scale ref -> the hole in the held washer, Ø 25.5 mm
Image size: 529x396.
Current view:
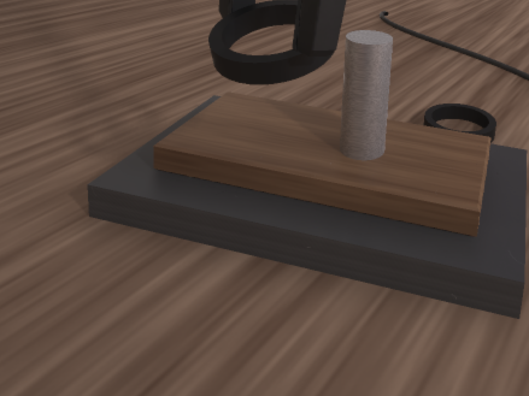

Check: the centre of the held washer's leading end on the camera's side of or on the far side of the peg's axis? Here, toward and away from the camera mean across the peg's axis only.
camera's side

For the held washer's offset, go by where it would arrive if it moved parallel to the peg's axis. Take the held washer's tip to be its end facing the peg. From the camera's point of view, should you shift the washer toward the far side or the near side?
The far side

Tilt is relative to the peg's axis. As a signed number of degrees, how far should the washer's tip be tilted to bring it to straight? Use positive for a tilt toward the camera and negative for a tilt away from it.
+13°

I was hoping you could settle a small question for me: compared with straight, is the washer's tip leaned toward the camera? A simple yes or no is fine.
No

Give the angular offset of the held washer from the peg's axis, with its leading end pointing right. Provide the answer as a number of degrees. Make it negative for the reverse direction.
8

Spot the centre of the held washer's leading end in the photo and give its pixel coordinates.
[276, 49]

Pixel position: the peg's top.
[369, 37]

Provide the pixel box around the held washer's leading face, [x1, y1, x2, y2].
[213, 19, 336, 85]

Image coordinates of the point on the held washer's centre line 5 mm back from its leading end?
[273, 32]

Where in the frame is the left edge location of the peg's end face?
[345, 36]

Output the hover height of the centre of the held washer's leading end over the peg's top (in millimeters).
5

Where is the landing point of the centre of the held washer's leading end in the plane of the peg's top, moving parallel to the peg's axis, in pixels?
[275, 69]

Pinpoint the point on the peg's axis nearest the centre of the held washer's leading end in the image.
[370, 20]
